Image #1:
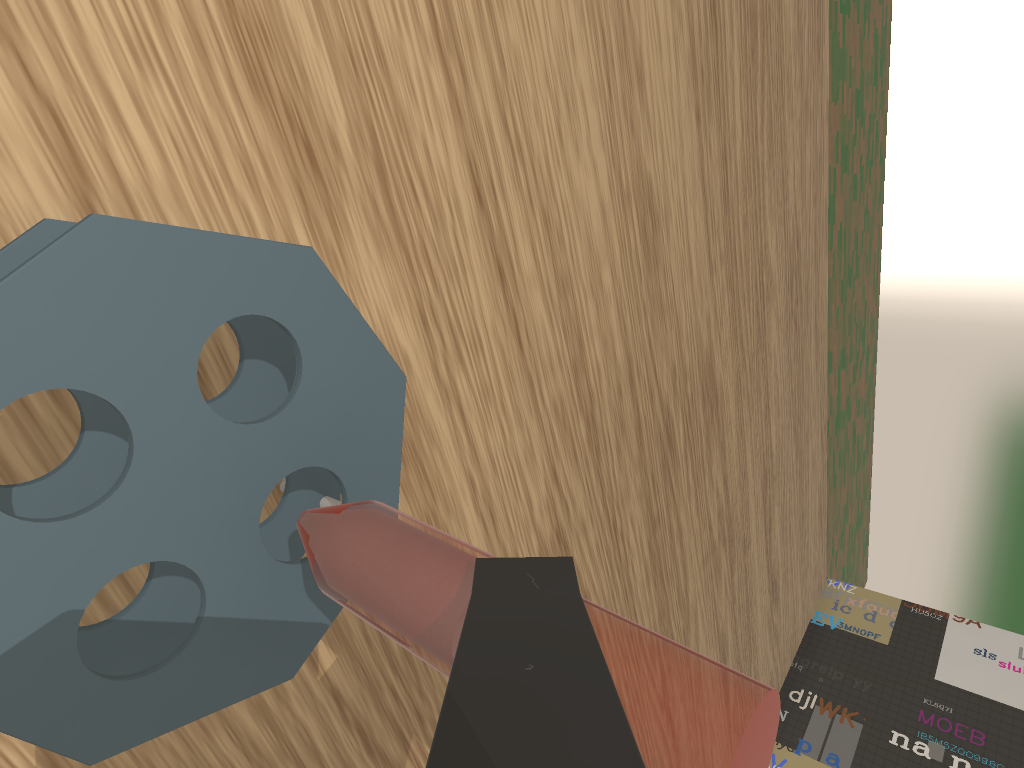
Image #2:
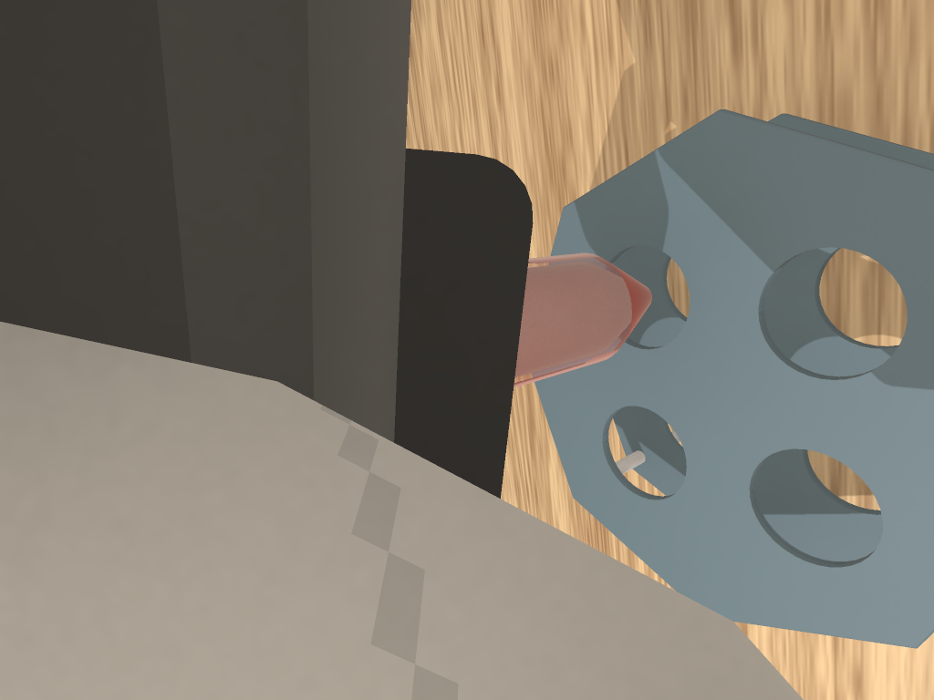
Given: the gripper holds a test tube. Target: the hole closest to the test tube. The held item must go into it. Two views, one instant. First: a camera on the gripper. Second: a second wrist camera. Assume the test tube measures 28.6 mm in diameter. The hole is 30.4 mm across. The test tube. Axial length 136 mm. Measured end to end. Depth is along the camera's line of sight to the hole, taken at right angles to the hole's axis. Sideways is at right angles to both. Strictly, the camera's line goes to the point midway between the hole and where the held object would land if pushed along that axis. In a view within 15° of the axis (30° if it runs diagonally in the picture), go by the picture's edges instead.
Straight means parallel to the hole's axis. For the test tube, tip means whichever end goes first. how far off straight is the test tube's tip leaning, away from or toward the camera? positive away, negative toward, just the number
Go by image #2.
+2°

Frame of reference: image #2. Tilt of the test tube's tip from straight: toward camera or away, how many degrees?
Away, 2°

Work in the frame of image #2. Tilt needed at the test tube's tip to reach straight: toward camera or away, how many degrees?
Toward, 2°

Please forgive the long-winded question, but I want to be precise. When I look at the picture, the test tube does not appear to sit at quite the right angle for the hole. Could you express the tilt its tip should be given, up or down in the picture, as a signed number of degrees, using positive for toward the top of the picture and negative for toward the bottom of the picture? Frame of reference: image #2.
+2°

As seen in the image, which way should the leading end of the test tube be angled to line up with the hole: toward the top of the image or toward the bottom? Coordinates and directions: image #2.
top

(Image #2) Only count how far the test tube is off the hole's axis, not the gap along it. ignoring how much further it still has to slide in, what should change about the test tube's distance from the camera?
make it farther
